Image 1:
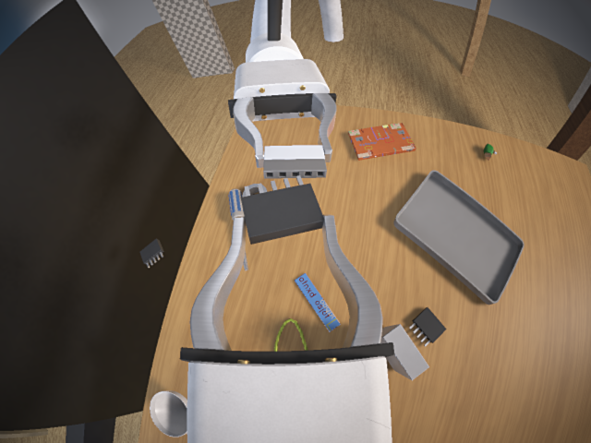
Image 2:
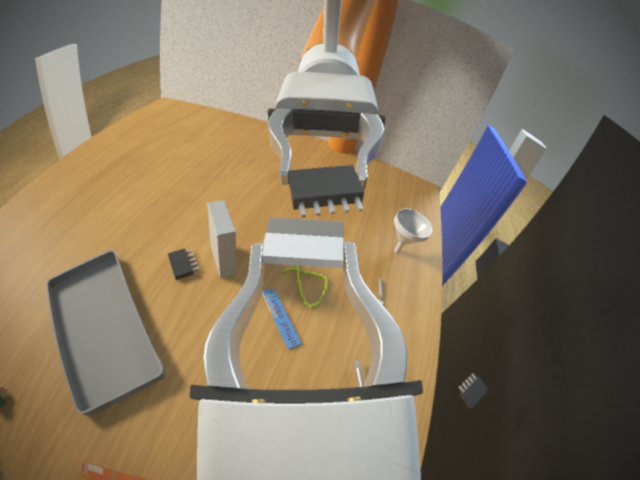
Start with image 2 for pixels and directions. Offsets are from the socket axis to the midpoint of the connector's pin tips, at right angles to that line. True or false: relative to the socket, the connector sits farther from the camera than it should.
False

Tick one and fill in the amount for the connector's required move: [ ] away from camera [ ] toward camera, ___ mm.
Away from camera, 1.5 mm

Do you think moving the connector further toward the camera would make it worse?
Yes

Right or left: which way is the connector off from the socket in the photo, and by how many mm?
Right, 13.9 mm

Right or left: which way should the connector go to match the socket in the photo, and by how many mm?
Left, 13.9 mm

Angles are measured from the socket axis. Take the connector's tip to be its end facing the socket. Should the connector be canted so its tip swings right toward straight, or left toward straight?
Left

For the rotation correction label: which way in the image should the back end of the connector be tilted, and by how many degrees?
Right, 13°

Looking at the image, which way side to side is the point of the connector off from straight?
Right

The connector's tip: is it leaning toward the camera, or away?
toward

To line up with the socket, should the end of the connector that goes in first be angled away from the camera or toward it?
away
